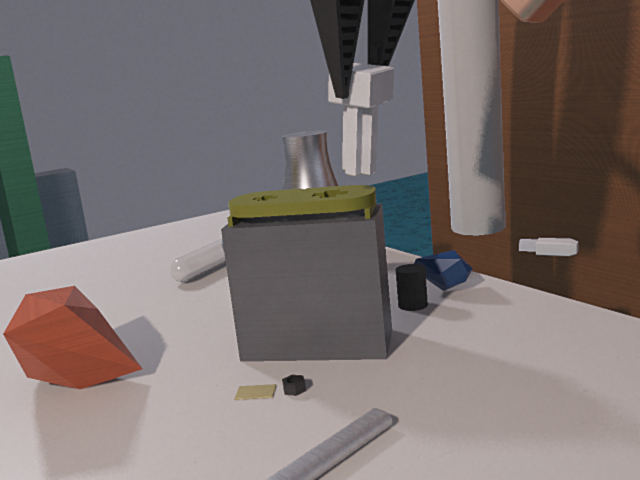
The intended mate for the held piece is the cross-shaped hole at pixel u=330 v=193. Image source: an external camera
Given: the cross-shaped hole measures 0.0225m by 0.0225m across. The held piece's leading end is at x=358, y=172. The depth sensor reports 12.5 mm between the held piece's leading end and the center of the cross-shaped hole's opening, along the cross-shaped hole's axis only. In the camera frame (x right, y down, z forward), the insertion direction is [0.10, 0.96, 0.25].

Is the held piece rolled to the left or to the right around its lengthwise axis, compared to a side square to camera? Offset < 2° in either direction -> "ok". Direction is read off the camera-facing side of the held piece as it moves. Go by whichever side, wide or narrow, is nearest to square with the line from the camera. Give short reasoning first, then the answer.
Across its tip, its midline runs from x=346, y=169 to x=371, y=174
Square to the camera, that would run from x=344, y=171 to x=373, y=172
So it's rolled about 31° to the left
So: Left
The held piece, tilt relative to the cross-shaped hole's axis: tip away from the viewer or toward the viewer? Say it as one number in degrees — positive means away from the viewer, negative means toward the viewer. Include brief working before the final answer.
If it were straight, the held piece would be seen about 81° from end-on
It's seen about 72° from end-on
Its upper end leans 81 - 72 = 9° toward the viewer, so its tip points away from the viewer
So: 9
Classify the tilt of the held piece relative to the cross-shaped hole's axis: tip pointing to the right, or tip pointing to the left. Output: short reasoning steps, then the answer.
Tip at x=358, y=172
50 mm back along its center line: x=361, y=90
If it were straight, that would be at x=351, y=89
The difference has a component of 9.2 px to the right
At about 1.69 px/mm, that's 9.2 / 1.69 = 5.4 mm
Its upper end leans asin(5.4 / 50) = 6° that way, so its tip points to the left
So: Left
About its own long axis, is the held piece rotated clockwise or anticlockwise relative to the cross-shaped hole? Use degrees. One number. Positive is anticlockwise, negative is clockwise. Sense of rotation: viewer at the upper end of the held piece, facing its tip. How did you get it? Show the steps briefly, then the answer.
Across its tip, its midline runs from x=346, y=169 to x=371, y=174
Matched to the cross-shaped hole, that would run from x=344, y=171 to x=373, y=172
So it's rolled about 24° clockwise
So: -24
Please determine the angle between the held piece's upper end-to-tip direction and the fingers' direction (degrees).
4°
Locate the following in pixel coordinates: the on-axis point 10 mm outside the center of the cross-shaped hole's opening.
x=328, y=177
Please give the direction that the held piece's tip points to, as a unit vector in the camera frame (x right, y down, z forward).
[0.00, 0.92, 0.39]
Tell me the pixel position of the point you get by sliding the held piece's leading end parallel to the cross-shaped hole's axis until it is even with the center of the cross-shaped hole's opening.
x=360, y=191
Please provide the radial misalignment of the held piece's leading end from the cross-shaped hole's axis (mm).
19.4 mm
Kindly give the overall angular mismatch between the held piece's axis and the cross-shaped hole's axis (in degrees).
11°
